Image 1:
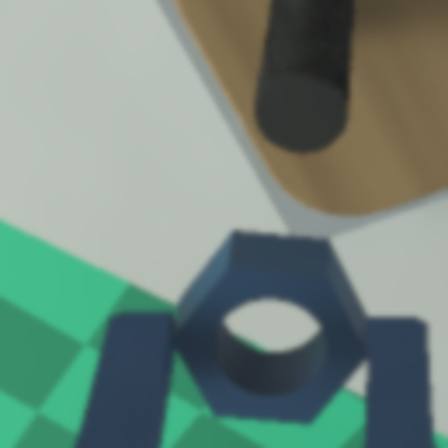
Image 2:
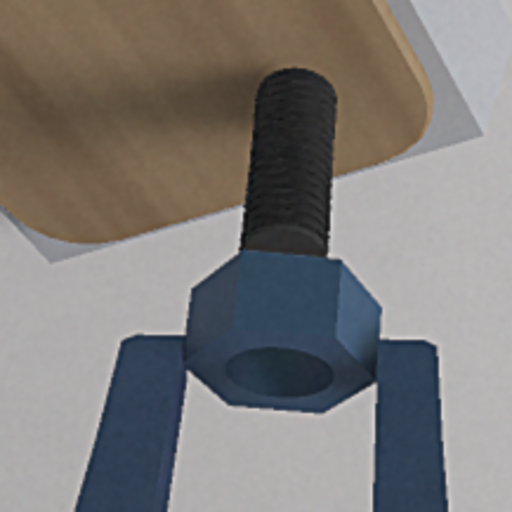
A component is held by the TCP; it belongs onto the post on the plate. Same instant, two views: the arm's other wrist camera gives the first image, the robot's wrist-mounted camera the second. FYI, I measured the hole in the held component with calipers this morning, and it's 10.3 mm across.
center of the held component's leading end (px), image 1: (274, 305)
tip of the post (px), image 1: (300, 115)
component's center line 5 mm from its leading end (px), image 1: (271, 330)
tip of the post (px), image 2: (283, 256)
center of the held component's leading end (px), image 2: (287, 295)
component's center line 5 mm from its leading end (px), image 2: (283, 340)
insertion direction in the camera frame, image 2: [-0.02, -0.74, 0.67]
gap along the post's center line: 16 mm
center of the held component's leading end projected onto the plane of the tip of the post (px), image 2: (296, 178)
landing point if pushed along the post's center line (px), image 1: (284, 215)

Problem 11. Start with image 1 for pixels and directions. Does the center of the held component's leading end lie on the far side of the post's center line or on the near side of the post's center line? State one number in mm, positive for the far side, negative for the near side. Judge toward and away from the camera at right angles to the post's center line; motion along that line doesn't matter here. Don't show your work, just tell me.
13

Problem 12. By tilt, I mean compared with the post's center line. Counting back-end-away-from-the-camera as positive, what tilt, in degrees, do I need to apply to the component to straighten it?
9 degrees

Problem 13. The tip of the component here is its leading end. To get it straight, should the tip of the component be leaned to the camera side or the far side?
Lean it 9° to the camera side.
